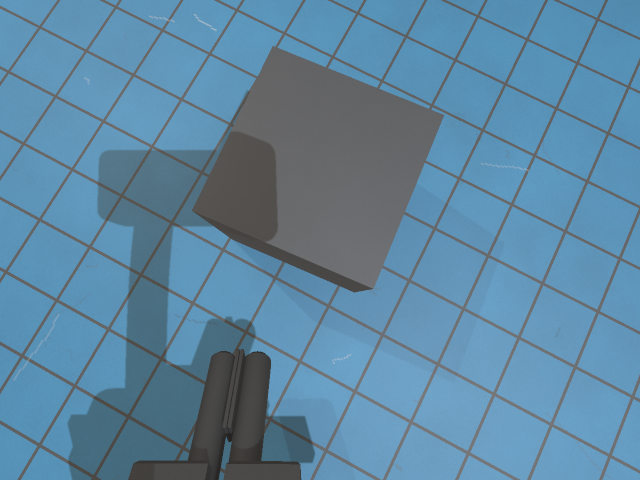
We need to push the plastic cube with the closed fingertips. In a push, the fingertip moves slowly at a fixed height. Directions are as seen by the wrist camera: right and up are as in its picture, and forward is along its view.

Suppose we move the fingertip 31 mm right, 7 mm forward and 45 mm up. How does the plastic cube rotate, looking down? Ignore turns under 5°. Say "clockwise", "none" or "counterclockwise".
counterclockwise

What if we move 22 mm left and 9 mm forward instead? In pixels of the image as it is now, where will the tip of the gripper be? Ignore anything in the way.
[184, 350]

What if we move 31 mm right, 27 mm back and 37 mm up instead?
[342, 246]
